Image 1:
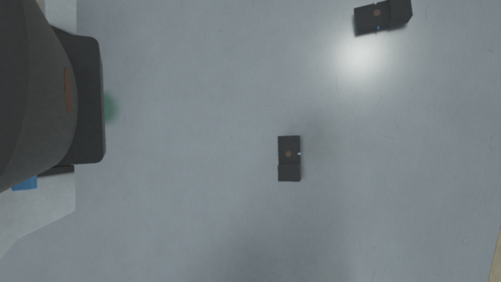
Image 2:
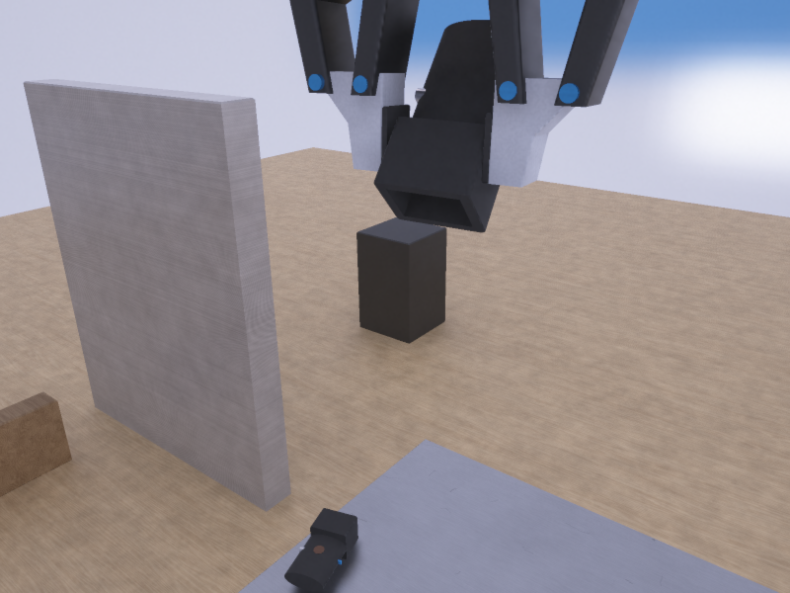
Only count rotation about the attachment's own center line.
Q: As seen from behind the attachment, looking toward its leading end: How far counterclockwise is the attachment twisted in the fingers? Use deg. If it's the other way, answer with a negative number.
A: +2

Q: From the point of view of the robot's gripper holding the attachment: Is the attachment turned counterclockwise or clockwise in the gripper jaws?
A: counterclockwise

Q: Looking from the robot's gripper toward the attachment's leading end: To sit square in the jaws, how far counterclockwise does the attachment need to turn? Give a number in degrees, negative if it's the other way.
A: -2

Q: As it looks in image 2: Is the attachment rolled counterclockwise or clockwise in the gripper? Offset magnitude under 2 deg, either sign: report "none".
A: clockwise
